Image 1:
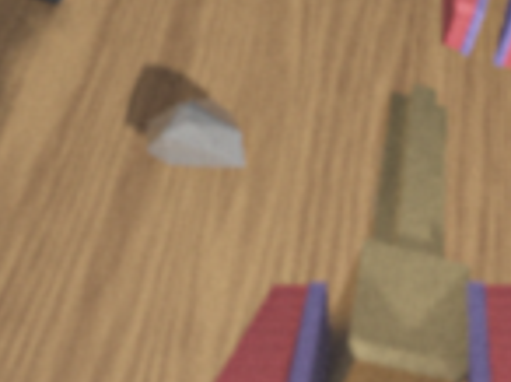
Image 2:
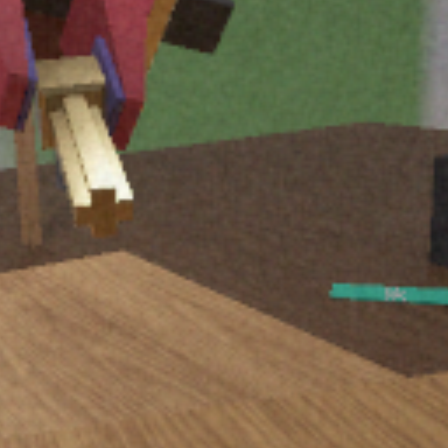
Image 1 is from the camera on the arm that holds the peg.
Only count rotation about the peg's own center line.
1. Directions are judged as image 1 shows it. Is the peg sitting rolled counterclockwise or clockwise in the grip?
Clockwise
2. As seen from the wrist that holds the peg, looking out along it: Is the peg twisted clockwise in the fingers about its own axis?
Yes
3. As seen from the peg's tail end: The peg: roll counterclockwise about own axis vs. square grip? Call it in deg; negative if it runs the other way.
-19.4
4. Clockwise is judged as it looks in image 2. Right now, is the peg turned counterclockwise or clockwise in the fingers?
Counterclockwise
